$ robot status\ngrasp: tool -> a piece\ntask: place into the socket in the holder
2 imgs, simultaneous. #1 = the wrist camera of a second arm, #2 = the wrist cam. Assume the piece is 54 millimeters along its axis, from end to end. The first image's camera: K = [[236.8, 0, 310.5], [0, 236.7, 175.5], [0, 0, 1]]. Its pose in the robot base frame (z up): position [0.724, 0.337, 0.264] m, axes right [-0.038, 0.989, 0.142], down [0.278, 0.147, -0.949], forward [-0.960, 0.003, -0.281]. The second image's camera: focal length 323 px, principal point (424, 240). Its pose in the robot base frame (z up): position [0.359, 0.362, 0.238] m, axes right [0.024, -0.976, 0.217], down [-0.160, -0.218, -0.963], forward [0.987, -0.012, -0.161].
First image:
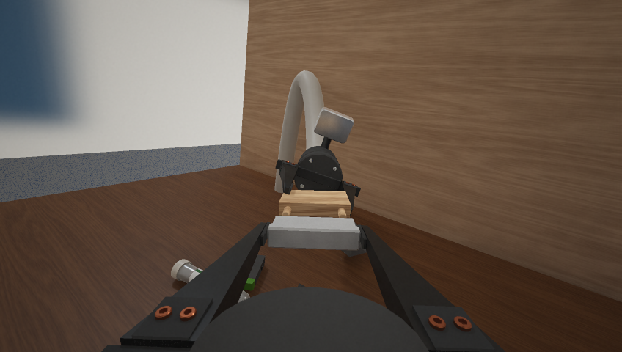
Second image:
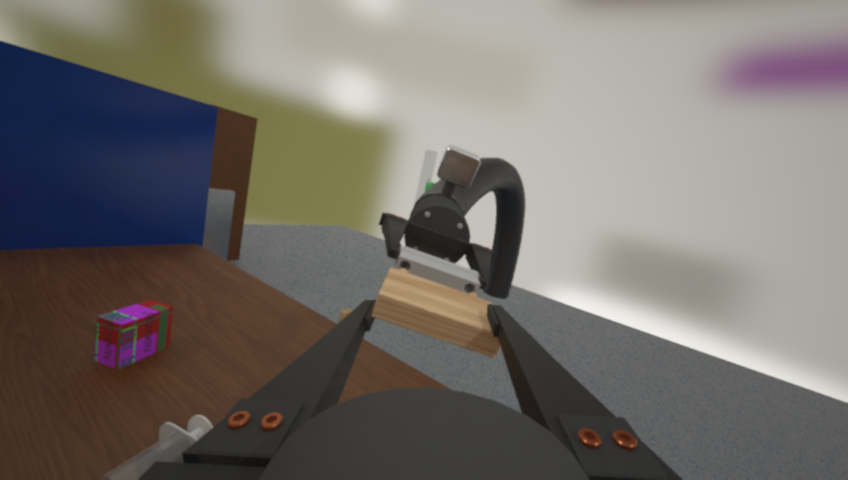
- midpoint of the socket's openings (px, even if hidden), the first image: (314, 224)
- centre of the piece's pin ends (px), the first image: (314, 216)
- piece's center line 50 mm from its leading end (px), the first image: (315, 197)
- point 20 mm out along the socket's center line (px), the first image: (314, 214)
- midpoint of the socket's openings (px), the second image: (437, 278)
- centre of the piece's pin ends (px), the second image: (437, 284)
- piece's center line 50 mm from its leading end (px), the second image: (438, 322)
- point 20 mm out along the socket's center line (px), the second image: (437, 289)
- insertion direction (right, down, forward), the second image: [0.04, -0.22, 0.97]
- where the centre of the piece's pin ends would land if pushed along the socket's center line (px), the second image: (437, 277)
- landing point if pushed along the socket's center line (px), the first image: (313, 223)
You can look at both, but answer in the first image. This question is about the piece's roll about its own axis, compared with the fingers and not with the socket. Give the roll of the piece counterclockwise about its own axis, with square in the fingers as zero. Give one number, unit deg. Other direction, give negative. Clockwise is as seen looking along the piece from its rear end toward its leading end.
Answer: -18
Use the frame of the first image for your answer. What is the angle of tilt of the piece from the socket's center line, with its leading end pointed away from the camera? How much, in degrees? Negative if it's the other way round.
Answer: 0
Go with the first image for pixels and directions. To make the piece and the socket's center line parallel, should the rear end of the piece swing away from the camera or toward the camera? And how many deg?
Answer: 0°
